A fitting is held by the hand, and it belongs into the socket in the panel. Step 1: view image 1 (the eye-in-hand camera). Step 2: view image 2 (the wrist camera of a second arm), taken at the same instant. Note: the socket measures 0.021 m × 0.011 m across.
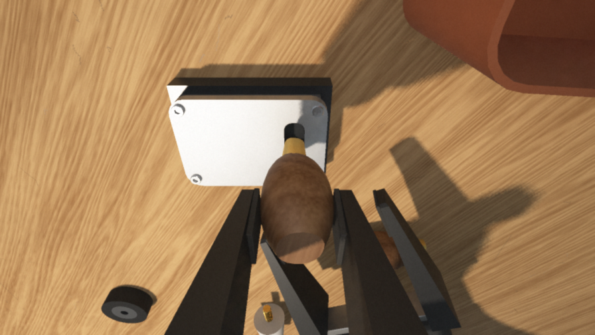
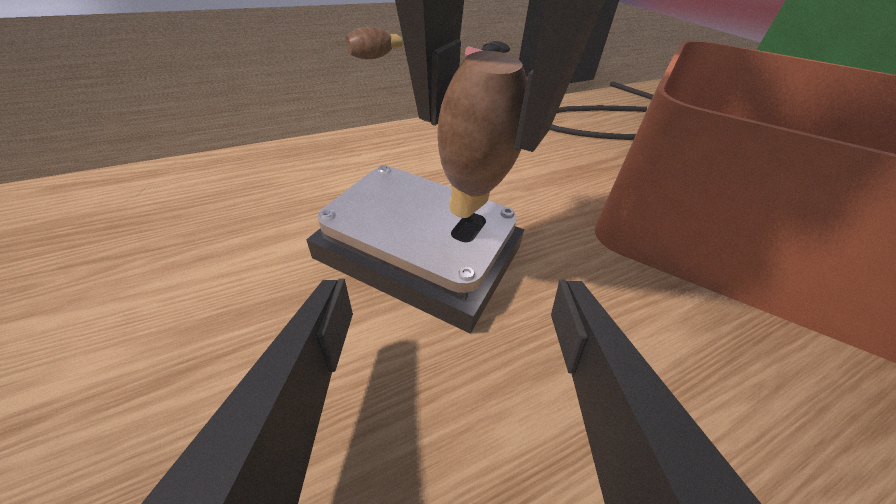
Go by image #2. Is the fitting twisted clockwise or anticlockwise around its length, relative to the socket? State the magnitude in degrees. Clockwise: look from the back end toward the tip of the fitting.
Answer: Clockwise, 11°

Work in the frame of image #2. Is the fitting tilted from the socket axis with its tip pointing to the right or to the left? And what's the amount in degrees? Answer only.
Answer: Left, 3°

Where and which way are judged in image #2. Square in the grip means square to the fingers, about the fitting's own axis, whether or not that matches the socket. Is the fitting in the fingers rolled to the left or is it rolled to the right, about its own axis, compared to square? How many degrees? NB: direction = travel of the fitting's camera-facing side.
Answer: Left, 11°

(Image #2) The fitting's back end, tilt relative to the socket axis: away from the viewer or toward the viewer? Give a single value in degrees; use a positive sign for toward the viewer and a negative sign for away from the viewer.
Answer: +3
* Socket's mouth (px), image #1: [294, 140]
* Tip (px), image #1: [292, 153]
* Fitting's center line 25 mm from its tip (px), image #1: [294, 186]
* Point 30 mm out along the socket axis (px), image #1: [293, 174]
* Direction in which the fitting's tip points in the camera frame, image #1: [-0.05, -0.62, 0.79]
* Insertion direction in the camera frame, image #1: [0.01, -0.59, 0.81]
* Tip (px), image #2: [469, 204]
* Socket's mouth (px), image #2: [468, 226]
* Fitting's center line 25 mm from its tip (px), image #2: [477, 153]
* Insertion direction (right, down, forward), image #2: [-0.05, 0.71, 0.70]
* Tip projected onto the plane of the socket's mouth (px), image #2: [466, 226]
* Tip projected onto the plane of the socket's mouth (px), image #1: [292, 140]
